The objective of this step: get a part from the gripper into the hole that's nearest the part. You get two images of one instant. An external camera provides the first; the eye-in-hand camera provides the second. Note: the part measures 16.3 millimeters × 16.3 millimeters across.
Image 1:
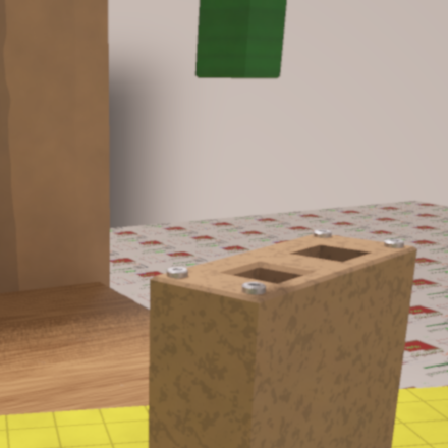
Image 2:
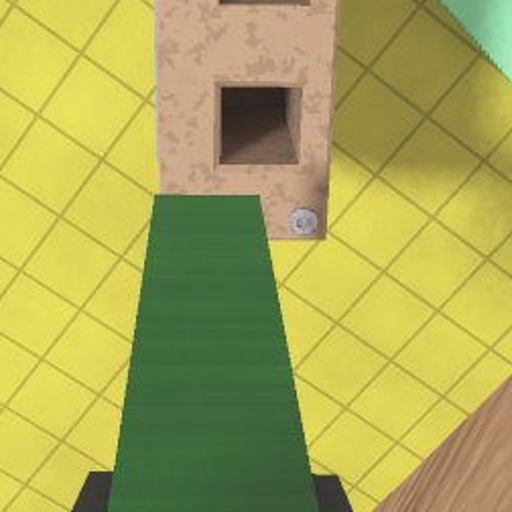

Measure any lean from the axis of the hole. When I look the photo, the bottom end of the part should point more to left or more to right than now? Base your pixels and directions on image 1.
right
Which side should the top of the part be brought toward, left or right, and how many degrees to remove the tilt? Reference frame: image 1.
Left, 2°
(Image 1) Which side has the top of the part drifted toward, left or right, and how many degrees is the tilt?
Right, 2°
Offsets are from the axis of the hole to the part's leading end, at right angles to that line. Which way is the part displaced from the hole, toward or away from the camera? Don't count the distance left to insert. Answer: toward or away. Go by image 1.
away
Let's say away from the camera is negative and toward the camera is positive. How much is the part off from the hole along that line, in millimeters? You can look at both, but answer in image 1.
-3 mm
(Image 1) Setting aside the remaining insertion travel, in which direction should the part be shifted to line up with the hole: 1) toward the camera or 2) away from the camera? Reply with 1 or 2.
1
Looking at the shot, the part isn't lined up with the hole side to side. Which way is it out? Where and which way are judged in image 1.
Left
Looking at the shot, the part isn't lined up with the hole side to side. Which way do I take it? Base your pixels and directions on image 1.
Right
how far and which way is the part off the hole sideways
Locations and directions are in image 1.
11 mm left
